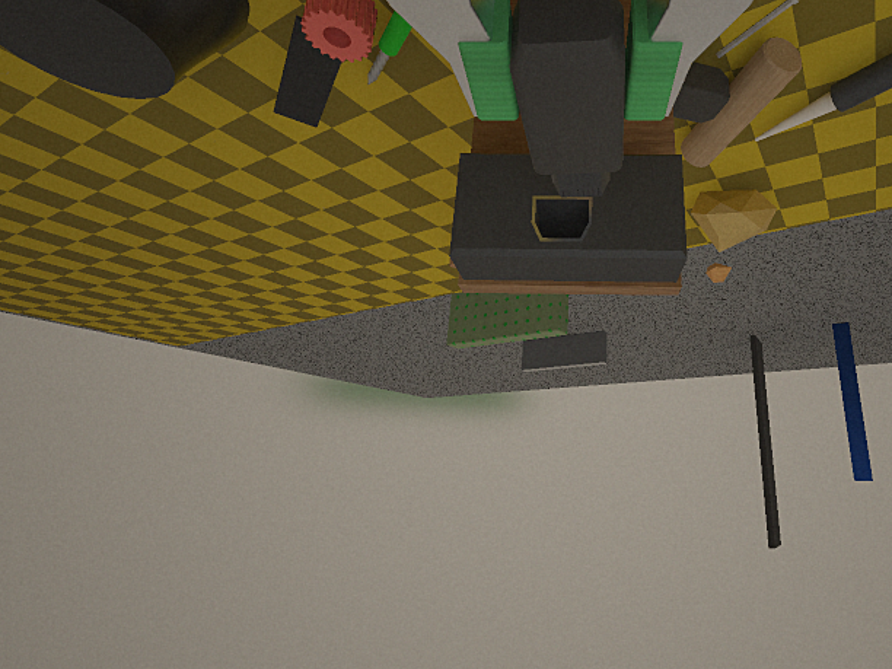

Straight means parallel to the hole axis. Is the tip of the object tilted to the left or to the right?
The tip is tilted to the right.

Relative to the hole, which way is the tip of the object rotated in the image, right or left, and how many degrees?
Right, 3 degrees

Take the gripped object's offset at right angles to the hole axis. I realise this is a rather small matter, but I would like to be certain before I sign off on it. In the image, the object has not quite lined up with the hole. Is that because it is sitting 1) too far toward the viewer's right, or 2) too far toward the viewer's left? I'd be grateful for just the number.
1

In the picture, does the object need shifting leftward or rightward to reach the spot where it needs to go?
It needs shifting leftward.

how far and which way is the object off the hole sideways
7 mm right

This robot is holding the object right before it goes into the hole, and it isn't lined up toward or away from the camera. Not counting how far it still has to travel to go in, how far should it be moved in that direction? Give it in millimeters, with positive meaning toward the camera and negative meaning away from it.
+4 mm

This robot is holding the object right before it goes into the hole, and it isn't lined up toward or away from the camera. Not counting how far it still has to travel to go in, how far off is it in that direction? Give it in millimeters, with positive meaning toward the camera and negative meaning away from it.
-4 mm
